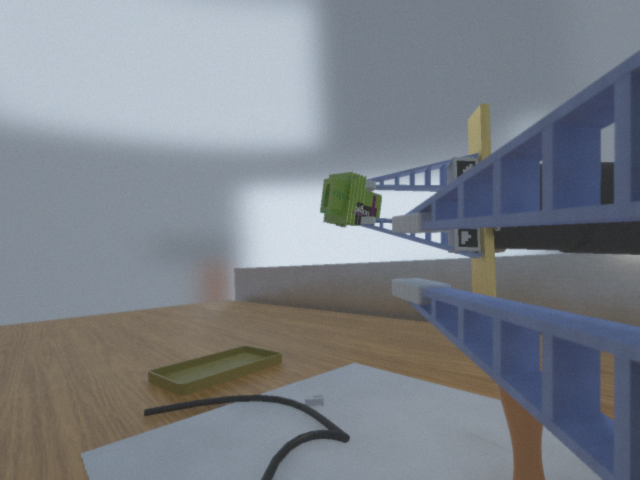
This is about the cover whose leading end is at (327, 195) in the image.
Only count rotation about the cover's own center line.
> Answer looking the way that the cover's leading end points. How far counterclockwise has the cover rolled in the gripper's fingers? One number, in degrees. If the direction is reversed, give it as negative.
9

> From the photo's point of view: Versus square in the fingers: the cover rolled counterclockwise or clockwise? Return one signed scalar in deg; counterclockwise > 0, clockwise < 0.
-9

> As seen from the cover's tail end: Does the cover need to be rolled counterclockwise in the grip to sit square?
No
